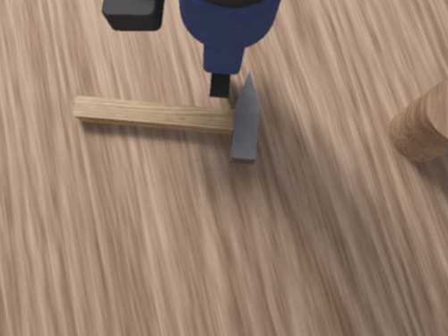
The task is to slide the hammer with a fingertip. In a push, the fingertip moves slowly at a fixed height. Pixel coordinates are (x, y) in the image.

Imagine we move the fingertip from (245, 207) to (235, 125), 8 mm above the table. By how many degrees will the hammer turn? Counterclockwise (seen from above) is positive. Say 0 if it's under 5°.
0
